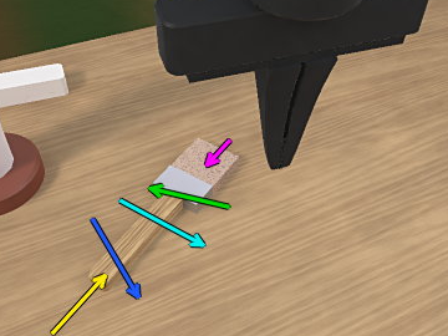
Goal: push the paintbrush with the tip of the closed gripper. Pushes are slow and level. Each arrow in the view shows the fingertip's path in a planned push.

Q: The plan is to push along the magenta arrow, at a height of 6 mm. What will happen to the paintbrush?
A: It slides along with almost no turn.
